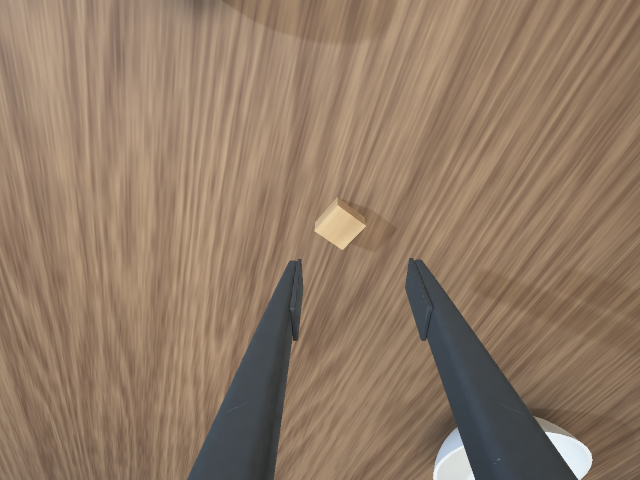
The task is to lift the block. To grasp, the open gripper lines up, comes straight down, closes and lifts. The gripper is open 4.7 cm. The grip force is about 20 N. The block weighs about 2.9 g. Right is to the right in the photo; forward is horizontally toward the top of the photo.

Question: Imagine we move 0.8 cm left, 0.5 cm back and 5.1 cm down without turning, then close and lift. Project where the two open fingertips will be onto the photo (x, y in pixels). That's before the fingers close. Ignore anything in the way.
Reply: (295, 228) and (374, 227)

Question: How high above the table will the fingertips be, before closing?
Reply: 0.5 cm

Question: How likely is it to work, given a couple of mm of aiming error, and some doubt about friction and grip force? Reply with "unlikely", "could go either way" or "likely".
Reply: likely

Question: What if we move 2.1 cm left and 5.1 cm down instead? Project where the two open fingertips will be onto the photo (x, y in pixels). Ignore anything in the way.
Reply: (272, 221) and (352, 220)

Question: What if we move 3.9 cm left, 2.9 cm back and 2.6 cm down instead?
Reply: (239, 285) and (321, 285)
